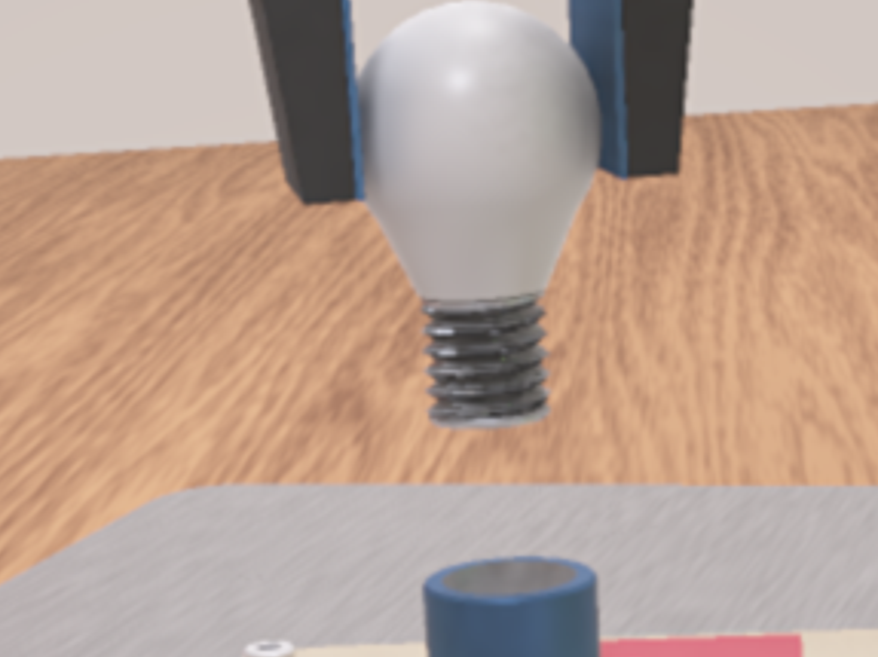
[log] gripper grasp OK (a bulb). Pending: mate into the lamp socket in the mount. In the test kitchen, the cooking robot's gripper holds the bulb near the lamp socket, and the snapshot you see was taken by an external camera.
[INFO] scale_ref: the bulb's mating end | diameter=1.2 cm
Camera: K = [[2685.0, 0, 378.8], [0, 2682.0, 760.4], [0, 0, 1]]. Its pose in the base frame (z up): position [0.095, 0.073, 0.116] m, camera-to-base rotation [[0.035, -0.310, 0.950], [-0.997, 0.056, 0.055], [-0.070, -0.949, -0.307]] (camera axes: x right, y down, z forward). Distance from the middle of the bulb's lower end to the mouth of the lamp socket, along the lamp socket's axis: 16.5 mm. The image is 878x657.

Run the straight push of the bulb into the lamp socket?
Not yet. Shift the bulb 1.0 mm right and 3.8 mm to the far side. Then push it straight in.
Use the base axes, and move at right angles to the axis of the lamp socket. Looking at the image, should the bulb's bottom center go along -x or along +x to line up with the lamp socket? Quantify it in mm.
+x, 3.8 mm
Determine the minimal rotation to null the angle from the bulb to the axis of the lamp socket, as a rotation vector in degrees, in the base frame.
[0, 0, 0]
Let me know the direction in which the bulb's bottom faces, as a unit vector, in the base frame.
[0.00, 0.00, -1.00]
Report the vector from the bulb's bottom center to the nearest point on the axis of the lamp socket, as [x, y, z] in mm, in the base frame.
[3.8, -1.0, 0.0]
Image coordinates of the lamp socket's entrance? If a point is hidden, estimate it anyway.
(509, 577)
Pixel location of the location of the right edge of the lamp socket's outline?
(577, 572)
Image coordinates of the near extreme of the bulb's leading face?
(490, 429)
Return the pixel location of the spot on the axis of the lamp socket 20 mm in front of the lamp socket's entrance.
(497, 373)
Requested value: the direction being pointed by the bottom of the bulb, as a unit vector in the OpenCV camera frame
[0.07, 0.95, 0.31]
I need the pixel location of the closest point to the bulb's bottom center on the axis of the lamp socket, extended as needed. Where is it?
(499, 409)
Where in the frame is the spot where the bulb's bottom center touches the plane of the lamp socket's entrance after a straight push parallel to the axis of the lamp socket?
(499, 587)
